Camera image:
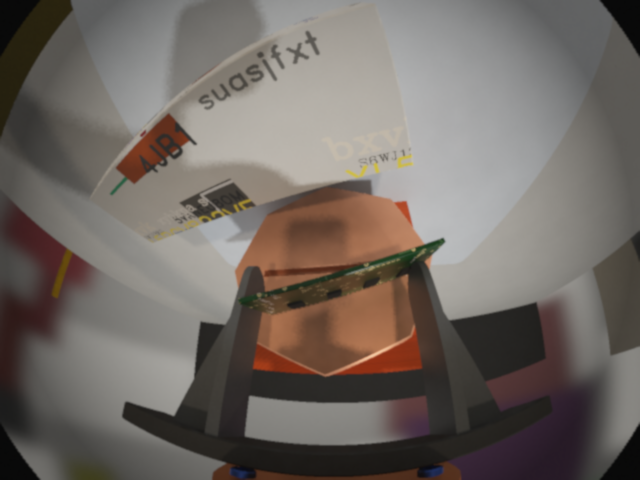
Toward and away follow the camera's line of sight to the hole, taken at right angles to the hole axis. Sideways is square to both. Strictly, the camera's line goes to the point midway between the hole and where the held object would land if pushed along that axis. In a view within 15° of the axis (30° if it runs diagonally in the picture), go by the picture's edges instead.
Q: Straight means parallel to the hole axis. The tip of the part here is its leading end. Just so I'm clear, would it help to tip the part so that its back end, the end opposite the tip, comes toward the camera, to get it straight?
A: No
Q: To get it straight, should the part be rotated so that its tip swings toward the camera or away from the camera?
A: Toward the camera
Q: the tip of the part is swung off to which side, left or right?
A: left
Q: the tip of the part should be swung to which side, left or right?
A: right
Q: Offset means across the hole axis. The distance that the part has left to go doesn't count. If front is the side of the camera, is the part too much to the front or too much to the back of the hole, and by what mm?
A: Too much to the front, 16.2 mm.
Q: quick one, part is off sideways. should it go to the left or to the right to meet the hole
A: to the left
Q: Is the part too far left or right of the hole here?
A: right
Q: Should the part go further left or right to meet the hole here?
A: left
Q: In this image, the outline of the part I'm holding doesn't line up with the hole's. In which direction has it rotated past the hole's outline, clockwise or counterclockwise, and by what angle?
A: Counterclockwise, 15°.
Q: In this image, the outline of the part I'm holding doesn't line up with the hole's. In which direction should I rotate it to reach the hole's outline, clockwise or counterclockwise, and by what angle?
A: Clockwise, 15°.
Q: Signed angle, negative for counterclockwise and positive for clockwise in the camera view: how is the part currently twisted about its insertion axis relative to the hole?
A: -15°
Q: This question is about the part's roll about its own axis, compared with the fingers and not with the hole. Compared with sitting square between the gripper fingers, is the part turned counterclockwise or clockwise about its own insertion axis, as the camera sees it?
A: Counterclockwise
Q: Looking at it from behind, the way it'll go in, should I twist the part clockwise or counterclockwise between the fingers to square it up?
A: clockwise
